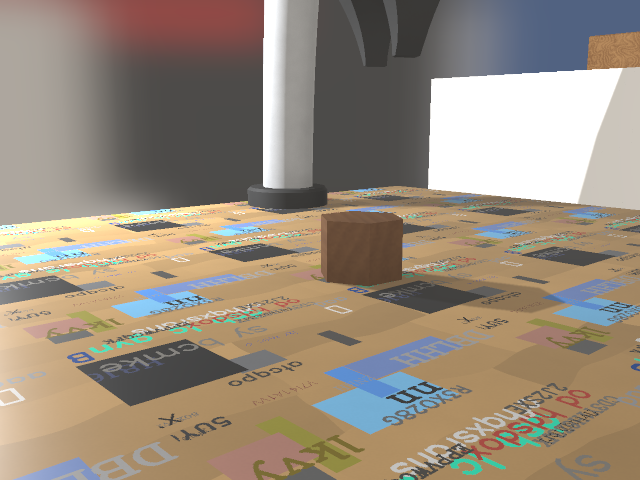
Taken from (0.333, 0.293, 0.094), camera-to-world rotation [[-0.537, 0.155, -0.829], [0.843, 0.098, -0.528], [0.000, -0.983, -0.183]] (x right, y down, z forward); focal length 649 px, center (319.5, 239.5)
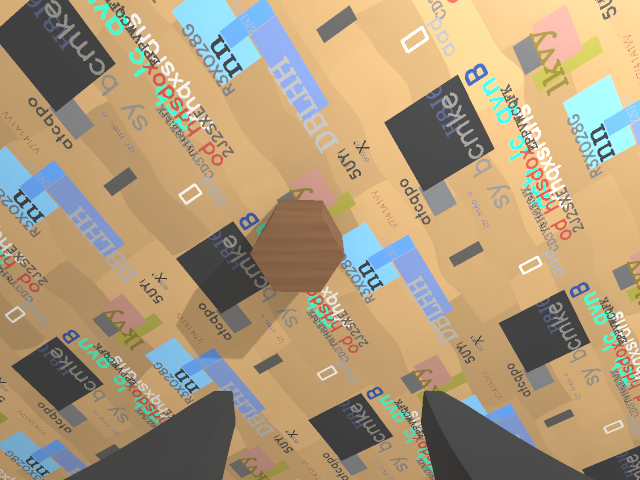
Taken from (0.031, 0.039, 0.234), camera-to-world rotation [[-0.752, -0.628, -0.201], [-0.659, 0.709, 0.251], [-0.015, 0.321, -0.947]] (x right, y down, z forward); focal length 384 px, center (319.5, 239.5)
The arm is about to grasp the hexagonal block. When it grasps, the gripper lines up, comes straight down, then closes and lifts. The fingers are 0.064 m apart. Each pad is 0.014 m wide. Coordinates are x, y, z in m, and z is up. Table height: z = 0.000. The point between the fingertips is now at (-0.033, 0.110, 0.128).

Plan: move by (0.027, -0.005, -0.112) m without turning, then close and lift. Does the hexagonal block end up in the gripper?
Yes.

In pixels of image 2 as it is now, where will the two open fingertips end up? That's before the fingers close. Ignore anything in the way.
(246, 240) and (353, 239)

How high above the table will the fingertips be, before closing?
0.016 m

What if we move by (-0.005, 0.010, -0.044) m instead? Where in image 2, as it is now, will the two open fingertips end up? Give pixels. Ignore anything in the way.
(250, 354) and (390, 354)

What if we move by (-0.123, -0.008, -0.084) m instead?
(434, 406) and (540, 406)

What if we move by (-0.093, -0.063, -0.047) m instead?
(498, 359) and (638, 359)

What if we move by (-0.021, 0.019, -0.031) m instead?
(261, 406) and (406, 406)
